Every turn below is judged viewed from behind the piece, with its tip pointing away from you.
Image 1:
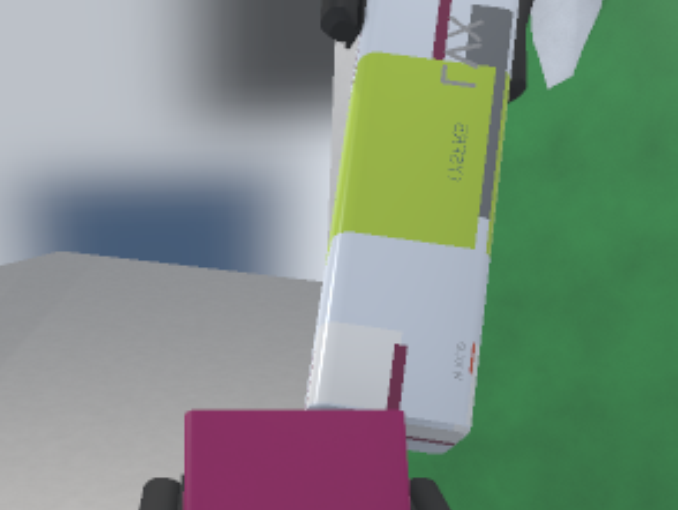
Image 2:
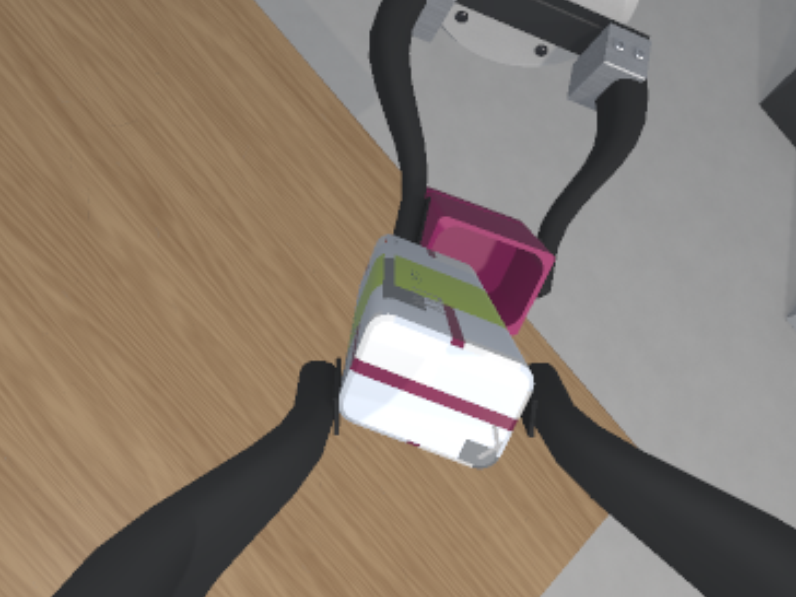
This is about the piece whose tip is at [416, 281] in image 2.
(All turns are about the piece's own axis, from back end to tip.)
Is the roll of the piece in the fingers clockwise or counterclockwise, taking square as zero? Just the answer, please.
Clockwise
